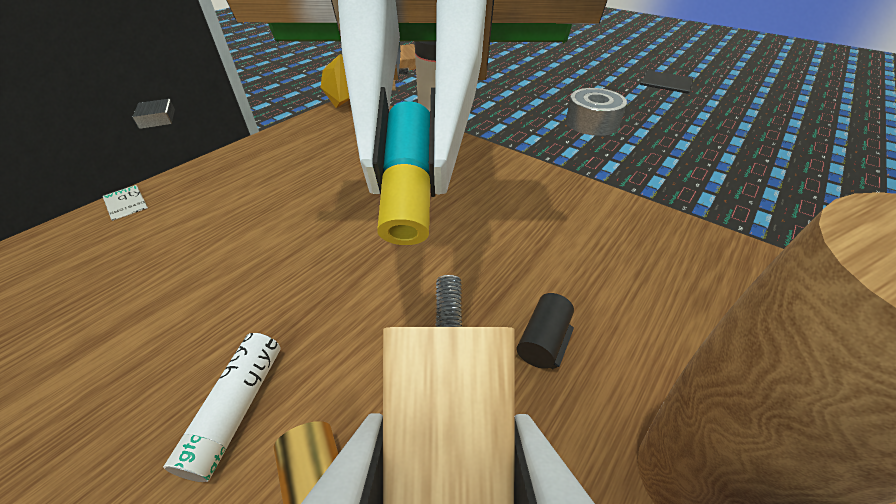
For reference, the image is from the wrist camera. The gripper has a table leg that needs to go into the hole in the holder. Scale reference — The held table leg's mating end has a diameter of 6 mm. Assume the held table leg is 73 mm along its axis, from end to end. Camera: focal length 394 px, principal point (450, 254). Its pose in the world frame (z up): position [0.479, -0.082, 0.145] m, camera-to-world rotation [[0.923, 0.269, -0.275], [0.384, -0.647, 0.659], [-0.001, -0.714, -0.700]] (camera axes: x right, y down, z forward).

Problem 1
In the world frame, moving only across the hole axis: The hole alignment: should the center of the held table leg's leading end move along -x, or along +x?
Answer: -x
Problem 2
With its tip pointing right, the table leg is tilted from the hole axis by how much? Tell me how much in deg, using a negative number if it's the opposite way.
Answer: 0
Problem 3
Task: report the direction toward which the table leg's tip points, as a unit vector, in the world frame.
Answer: [-0.37, 0.87, 0.32]
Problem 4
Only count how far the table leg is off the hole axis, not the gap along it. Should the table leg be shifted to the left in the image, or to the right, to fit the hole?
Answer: It should be shifted to the left.
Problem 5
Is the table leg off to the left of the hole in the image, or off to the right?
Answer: It's off to the right.
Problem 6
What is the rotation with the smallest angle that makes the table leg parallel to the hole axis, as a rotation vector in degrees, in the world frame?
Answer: [0, 0, 0]
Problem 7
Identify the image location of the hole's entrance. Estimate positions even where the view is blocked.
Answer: (403, 233)
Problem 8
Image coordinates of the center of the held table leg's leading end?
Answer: (448, 279)
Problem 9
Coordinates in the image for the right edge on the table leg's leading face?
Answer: (461, 280)
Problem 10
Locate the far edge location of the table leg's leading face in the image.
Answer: (448, 284)
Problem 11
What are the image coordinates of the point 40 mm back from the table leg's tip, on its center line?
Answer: (448, 480)
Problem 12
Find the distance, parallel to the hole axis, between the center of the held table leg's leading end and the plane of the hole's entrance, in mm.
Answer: 12 mm
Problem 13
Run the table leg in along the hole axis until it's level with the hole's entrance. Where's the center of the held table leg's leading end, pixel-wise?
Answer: (448, 235)
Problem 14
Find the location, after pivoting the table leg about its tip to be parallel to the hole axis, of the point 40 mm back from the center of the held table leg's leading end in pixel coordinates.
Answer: (448, 480)
